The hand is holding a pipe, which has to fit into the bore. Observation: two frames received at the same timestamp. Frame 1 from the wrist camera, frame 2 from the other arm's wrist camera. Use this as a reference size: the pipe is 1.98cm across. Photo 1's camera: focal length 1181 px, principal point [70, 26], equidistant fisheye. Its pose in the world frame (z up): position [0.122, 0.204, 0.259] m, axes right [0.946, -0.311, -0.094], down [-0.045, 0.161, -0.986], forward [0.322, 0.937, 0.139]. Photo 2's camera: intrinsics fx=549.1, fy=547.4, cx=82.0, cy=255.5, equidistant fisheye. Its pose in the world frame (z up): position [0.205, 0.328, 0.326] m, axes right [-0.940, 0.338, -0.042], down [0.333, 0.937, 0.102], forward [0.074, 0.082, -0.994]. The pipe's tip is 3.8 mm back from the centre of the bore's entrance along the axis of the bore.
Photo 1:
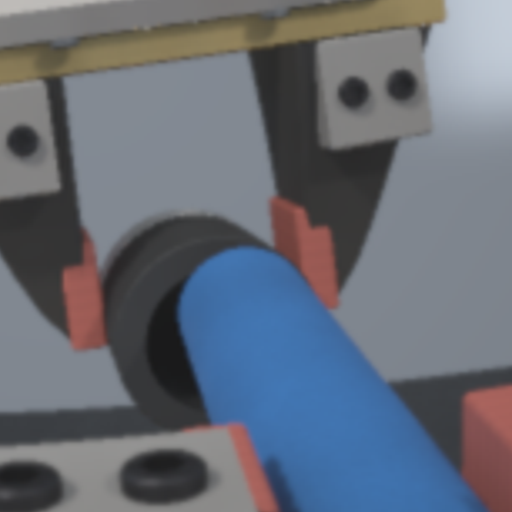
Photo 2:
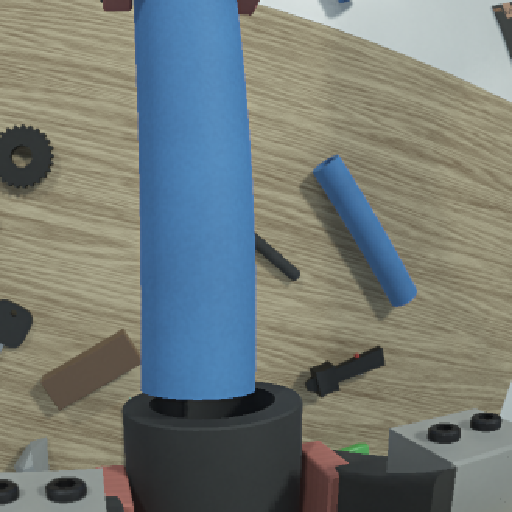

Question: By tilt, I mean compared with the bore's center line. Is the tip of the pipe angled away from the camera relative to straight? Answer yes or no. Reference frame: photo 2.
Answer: no
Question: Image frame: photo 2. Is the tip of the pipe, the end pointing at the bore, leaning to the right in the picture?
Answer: No
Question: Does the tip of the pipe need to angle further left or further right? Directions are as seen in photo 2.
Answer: Further right
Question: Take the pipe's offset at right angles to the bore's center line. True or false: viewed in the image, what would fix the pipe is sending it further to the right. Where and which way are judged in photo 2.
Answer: True
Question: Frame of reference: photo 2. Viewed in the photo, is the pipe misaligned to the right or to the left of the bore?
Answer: Left
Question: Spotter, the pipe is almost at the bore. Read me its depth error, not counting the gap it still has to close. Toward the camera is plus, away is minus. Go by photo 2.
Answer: +5.6 mm
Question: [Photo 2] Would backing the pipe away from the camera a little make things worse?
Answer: No
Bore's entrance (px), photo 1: [220, 341]
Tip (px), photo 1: [244, 311]
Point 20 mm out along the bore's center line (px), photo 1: [246, 373]
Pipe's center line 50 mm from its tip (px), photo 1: [309, 430]
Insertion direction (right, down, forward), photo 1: [-0.05, 0.03, 1.00]
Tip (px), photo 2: [197, 388]
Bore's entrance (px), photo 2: [212, 400]
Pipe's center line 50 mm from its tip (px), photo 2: [192, 104]
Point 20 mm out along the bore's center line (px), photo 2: [207, 291]
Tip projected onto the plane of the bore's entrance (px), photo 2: [198, 409]
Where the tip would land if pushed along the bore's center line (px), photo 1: [239, 306]
